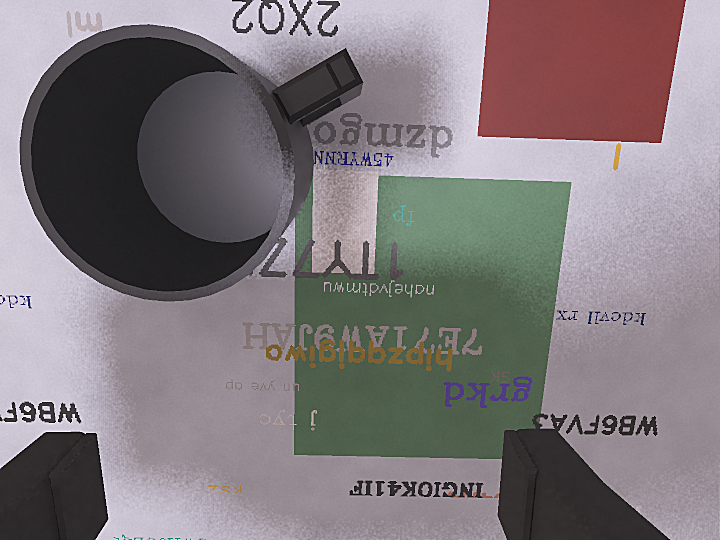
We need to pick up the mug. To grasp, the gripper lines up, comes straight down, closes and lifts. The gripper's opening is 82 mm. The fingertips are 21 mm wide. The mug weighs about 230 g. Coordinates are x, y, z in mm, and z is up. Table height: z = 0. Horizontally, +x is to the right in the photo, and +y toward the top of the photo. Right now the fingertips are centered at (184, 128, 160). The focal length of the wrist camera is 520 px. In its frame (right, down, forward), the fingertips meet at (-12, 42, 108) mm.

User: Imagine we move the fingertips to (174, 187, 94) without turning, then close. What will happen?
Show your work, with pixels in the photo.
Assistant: Open fingertips: (147, 166) and (419, 167)
Their height above the table: 94 mm
Way in: clear.
Between the pads: nothing. They close 7 mm short of it.
Answer: The fingers miss it, and close on air.

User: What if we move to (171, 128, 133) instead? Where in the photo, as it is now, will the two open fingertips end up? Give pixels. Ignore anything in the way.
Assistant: (100, 410) and (420, 408)

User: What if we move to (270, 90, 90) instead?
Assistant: (449, 441) and (677, 439)

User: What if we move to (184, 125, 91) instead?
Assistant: (199, 354) and (442, 353)

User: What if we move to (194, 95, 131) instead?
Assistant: (200, 512) and (497, 509)

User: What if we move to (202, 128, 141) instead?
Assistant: (212, 425) and (548, 422)

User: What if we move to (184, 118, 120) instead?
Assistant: (173, 416) and (458, 414)

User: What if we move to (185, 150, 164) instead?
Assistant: (80, 386) and (514, 384)
